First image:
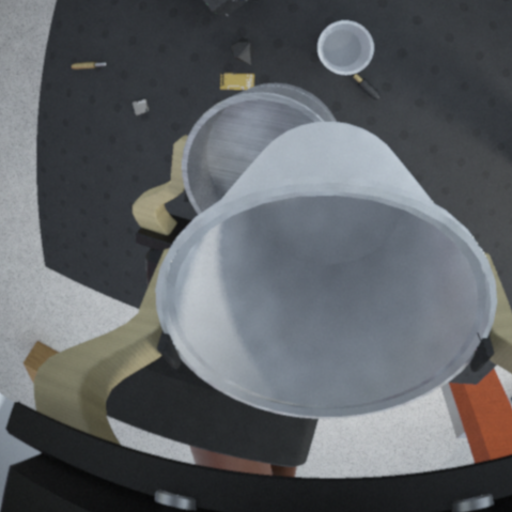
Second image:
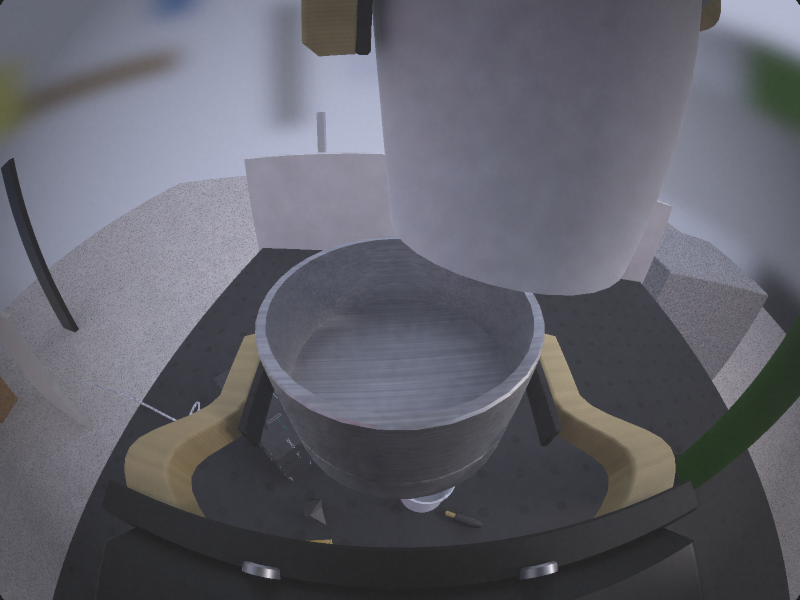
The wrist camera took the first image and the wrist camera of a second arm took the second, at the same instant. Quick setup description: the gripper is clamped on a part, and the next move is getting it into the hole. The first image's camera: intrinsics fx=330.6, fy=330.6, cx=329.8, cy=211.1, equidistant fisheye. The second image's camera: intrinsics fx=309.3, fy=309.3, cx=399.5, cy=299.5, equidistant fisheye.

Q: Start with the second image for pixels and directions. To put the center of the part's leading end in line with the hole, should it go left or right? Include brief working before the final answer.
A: Leading end at (512, 221), hole at (399, 297)
Gap along the axis ≈ 13.7 mm
Pushed straight in, it lands at (500, 282)
Its miss has a component of 99.5 px right
Scale that way ≈ 5.06 px/mm
Offset = 99.5 / 5.06 = 19.7 mm
=> Left
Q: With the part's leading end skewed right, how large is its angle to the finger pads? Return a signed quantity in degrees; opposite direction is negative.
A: 0
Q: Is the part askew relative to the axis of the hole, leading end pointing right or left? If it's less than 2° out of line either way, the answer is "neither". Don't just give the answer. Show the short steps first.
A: Leading end at (512, 221)
30 mm back along its center line: (533, 58)
If it were straight, that would be at (529, 59)
The difference has a component of 2.4 px right
At about 6.08 px/mm, that's 2.4 / 6.08 = 0.4 mm
Its rear end leans asin(0.4 / 30) = 1° that way, so its leading end points left
=> neither
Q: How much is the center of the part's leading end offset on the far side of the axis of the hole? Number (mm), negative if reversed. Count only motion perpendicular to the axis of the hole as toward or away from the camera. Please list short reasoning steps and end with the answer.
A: The second image: leading end at (512, 221), hole at (399, 297)
The first image: leading end at (327, 201), hole at (260, 178)
Let g be the gap along the axis, d the offset away from the second image's camera, and s the offset to the right in the second image
s ≈ 19.6 mm
In the second image it looks 14.0 mm out along the axis: 0.81 g + 0.58 d - 0.12 s = 14.0
In the first image it looks -3.2 mm out along the axis: 0.41 g - 0.91 d - 0.02 s = -3.2
Solving: g = 13.6 mm, d = 9.2 mm
=> 9.2
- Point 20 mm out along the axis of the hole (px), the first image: (246, 206)
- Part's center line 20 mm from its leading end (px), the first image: (327, 241)
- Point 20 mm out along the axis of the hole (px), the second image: (398, 193)
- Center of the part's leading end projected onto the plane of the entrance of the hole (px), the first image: (327, 182)
